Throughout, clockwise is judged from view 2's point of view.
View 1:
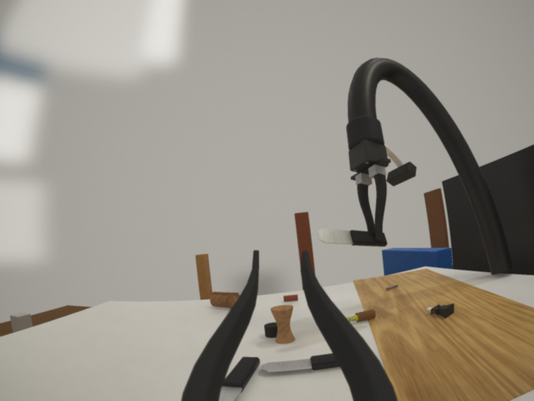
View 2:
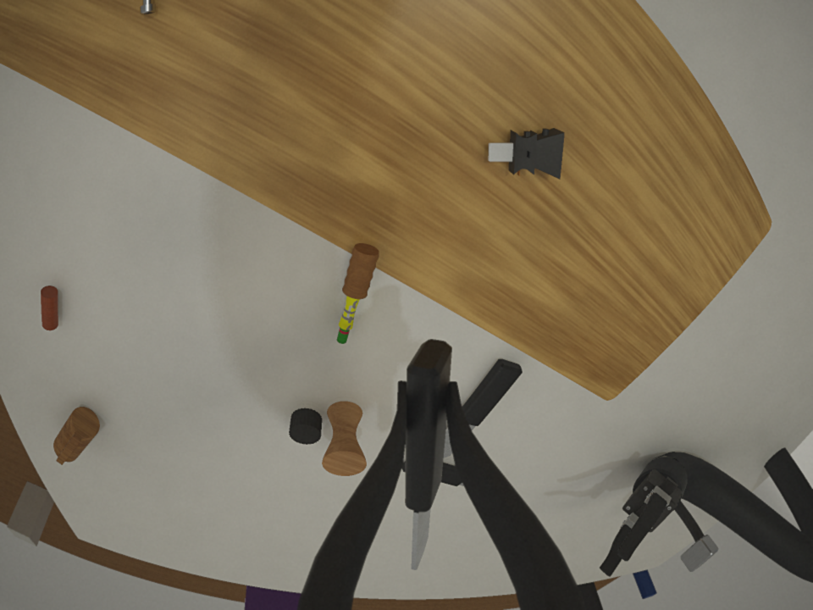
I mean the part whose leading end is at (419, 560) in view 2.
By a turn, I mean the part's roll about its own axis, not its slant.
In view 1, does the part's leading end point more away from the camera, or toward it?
toward
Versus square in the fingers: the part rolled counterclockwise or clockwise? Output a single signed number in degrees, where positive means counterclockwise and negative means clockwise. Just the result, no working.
-18
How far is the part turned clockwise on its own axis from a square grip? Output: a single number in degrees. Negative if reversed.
18
